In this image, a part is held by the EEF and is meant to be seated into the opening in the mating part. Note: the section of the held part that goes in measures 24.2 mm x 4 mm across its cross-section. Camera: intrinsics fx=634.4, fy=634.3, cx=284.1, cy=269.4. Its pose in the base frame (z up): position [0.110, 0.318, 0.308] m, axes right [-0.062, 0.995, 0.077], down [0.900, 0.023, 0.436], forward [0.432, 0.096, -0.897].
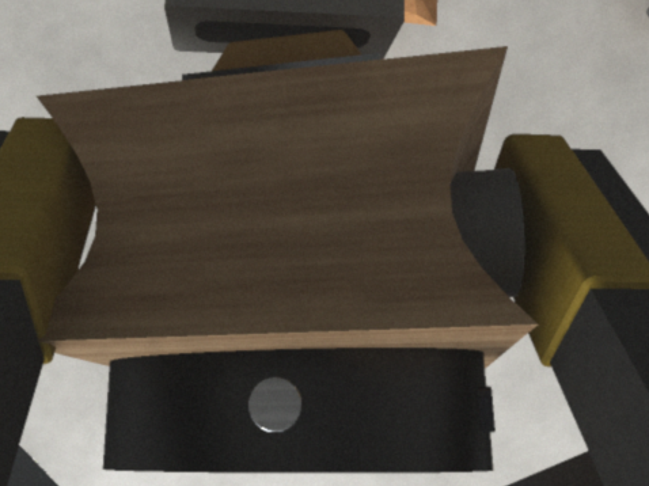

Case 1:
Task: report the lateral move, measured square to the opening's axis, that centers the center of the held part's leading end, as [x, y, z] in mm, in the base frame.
[0.0, -0.6, 0.1]

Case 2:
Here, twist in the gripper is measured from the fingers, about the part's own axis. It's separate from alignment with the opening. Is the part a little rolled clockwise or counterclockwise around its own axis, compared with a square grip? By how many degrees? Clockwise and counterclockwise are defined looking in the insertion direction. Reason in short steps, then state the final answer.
Across its leading end, its midline runs from (229, 48) to (345, 35)
Square in the fingers, that would run from (226, 39) to (344, 44)
So it's rolled about 15° counterclockwise
=> Counterclockwise, 15 degrees

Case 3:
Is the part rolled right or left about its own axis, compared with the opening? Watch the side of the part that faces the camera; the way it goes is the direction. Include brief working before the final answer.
Across its leading end, its midline runs from (229, 48) to (345, 35)
Matched to the opening, that would run from (226, 39) to (344, 44)
So it's rolled about 15° left
=> Left

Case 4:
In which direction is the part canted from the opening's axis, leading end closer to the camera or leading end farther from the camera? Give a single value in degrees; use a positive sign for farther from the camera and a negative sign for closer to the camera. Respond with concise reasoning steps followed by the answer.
If it were straight, the part would be seen about 65° from end-on
It's seen about 55° from end-on
Its back end leans 65 - 55 = 10° closer to the camera, so its leading end points farther from the camera
=> +10

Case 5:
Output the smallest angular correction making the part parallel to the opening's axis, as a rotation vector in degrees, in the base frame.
[0, 10, 0]

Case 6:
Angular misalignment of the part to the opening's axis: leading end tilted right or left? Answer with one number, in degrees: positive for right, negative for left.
-1

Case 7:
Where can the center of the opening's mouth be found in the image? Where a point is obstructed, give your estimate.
(282, 35)

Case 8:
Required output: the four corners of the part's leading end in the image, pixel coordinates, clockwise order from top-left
(226, 42), (344, 29), (346, 41), (231, 54)

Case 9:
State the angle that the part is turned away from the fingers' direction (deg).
32 degrees

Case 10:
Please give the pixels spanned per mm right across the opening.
6.4

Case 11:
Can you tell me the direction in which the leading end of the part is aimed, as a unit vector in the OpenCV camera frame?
[0.00, -0.97, 0.26]

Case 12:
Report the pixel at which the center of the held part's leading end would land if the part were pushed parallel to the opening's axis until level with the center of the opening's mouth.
(286, 35)

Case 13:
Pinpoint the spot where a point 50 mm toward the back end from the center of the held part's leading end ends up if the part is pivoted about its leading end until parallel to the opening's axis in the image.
(281, 362)
